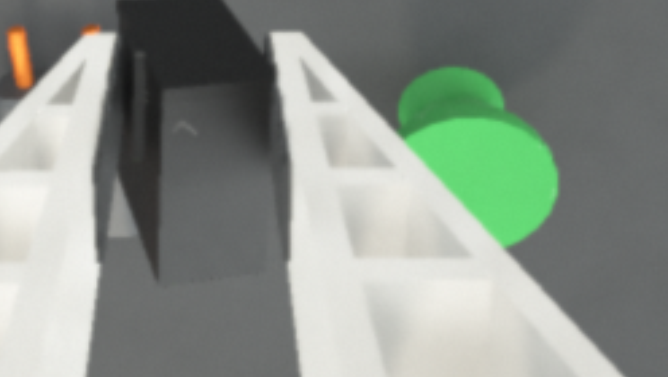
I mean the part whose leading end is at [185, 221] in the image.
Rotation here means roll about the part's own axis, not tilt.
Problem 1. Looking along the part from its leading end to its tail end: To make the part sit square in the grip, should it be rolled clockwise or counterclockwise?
Counterclockwise
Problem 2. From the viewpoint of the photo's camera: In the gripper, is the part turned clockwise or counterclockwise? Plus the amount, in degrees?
15° counterclockwise
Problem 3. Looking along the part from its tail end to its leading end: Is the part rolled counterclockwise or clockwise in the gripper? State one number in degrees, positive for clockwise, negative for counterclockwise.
-15
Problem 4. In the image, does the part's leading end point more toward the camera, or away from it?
Away
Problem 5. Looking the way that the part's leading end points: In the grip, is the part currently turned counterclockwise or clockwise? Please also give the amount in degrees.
15° counterclockwise
